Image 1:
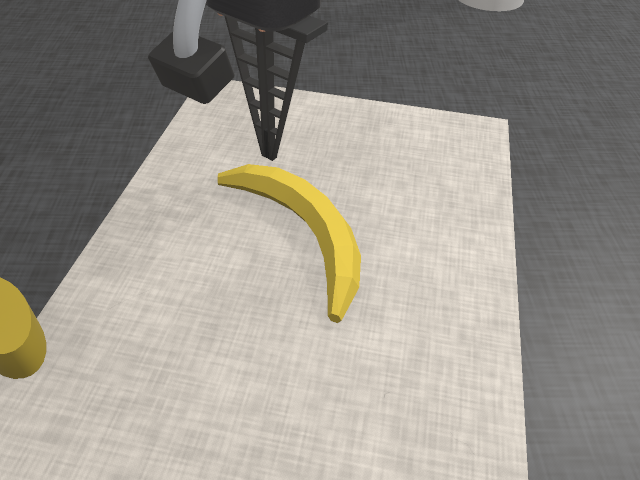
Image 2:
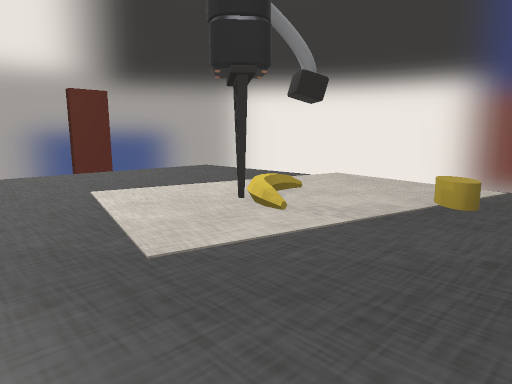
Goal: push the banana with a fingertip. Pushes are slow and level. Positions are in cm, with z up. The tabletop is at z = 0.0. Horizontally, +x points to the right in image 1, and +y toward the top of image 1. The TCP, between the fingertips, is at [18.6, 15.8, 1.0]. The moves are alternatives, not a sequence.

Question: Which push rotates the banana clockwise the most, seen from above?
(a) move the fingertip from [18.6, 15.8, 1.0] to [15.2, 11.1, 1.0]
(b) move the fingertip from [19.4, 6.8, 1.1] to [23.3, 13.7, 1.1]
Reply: (b)

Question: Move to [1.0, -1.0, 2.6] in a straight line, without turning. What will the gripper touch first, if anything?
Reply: The banana

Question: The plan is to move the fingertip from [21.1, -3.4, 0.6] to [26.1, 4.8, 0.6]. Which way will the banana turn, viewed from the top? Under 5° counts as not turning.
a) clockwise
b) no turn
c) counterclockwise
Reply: c
